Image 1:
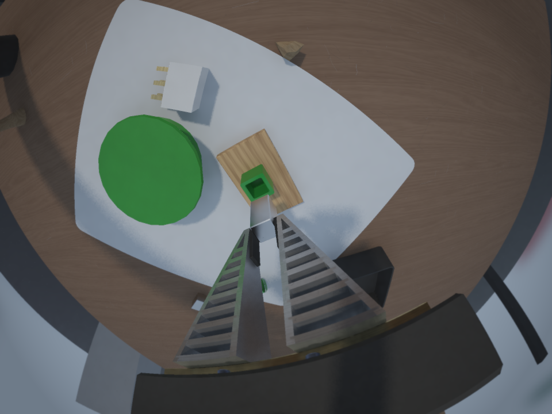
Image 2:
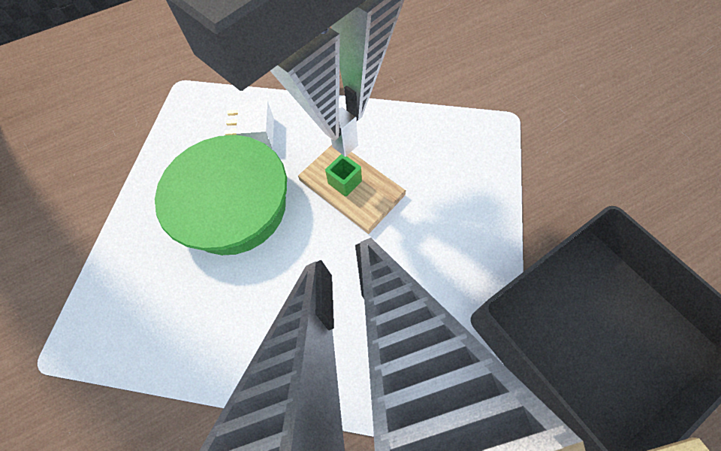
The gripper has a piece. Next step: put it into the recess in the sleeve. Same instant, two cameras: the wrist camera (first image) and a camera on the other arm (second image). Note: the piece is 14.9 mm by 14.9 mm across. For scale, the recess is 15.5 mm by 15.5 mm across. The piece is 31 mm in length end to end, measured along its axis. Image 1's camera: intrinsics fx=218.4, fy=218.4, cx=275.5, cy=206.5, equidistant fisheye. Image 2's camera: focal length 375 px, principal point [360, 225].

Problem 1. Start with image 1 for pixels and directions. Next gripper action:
Shift the piece 4.2 mm left. Then push it straight in.
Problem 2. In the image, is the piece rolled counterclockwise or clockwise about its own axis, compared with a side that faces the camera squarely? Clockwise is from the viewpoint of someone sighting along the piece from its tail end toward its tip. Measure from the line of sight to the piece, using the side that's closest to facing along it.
counterclockwise
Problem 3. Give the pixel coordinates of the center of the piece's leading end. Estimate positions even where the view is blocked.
[263, 205]
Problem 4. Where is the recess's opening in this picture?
[257, 188]
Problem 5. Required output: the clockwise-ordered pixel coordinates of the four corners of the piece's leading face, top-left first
[251, 202], [267, 194], [275, 208], [259, 215]
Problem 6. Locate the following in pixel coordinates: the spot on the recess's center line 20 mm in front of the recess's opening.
[257, 201]
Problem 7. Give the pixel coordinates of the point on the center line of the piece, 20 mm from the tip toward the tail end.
[264, 221]
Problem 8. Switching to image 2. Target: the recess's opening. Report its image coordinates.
[343, 168]
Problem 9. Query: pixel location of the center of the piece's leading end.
[345, 146]
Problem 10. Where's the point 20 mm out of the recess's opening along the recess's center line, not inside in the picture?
[341, 154]
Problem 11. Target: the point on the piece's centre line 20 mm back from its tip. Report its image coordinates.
[343, 128]
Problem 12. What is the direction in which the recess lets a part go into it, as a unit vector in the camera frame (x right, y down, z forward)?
[0.04, 0.42, 0.90]
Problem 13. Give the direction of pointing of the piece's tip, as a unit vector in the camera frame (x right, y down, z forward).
[0.05, 0.43, 0.90]
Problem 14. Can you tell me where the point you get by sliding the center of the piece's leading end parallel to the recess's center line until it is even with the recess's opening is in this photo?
[347, 166]
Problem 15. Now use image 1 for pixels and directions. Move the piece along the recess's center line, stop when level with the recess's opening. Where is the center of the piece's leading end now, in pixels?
[262, 188]
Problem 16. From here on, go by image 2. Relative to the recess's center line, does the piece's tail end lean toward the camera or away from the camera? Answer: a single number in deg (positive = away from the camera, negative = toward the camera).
1
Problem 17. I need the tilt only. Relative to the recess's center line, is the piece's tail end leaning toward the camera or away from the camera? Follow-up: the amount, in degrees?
1° away
